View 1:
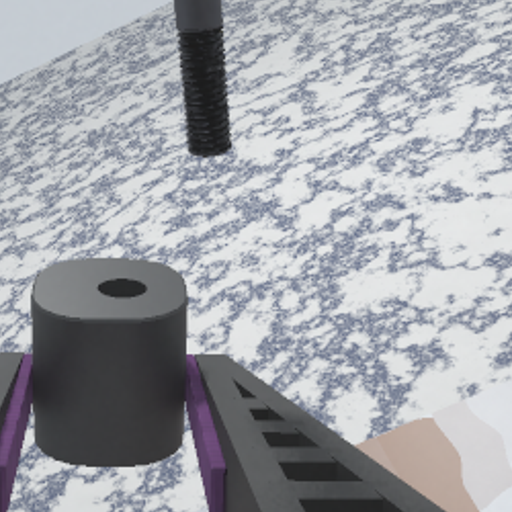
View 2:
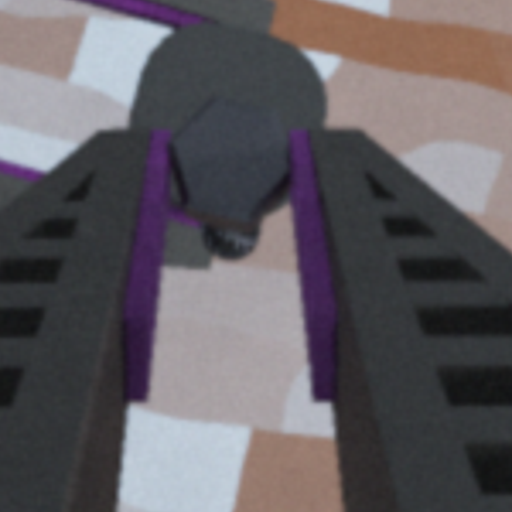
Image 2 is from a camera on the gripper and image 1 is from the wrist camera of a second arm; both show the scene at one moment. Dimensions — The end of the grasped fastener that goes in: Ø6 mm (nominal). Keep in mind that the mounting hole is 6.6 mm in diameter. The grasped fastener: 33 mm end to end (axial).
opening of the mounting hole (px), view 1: (122, 288)
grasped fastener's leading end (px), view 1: (209, 149)
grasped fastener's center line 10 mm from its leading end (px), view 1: (203, 75)
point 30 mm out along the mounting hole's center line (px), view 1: (124, 64)
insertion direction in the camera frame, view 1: [0.00, 0.95, 0.31]
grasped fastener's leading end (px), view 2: (230, 231)
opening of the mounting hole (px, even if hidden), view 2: (219, 131)
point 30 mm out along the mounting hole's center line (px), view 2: (240, 101)
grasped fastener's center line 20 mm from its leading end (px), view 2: (231, 190)
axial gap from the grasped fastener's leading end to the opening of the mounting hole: 18 mm
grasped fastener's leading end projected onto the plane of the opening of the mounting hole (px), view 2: (218, 237)
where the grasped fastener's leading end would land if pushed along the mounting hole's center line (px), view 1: (204, 280)
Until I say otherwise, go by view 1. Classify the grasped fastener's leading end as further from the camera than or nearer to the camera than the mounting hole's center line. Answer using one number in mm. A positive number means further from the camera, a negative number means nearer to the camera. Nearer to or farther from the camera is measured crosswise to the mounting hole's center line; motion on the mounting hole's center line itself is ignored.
+4
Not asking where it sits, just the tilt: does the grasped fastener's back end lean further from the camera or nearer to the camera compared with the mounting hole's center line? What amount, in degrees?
6° nearer
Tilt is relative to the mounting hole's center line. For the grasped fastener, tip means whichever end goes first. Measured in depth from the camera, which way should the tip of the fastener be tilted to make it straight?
Toward the camera
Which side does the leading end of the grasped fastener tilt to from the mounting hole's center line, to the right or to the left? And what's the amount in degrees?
7° right
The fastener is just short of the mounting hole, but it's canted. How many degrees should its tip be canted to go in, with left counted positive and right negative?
+7°
